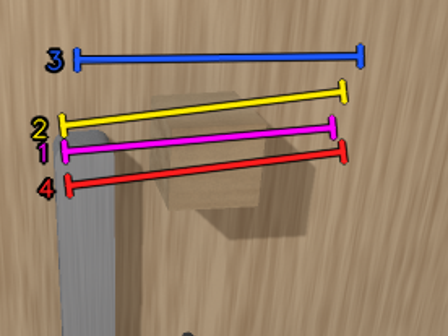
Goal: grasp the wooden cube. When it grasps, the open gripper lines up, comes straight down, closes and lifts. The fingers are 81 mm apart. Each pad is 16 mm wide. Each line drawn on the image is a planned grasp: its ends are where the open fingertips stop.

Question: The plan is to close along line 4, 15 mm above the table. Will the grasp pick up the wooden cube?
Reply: Yes
